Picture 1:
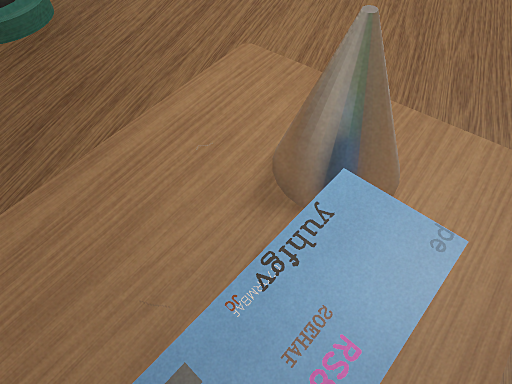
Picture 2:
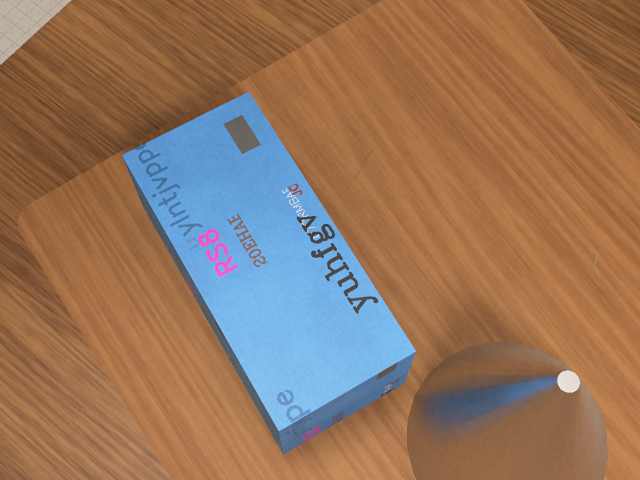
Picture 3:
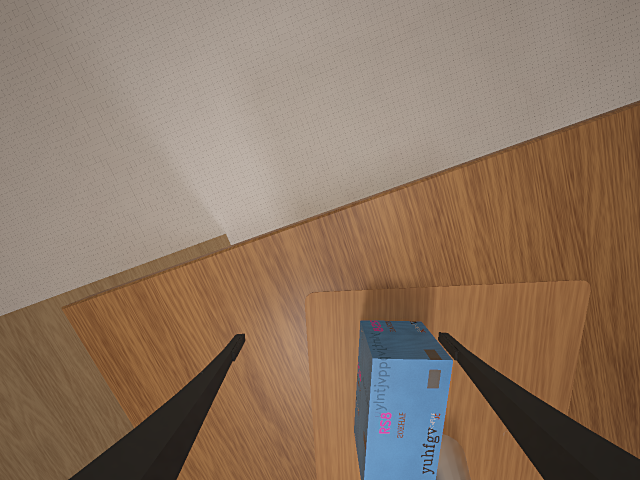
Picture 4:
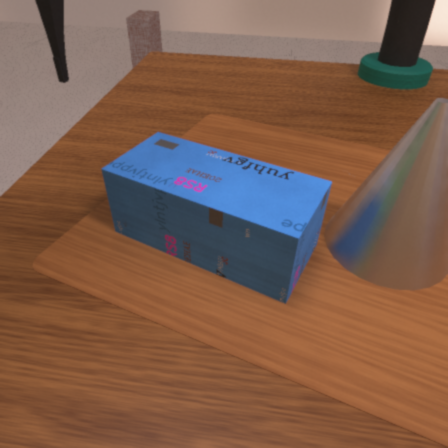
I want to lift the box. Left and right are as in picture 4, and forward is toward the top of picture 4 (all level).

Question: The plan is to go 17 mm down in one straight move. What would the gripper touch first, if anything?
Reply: Nothing
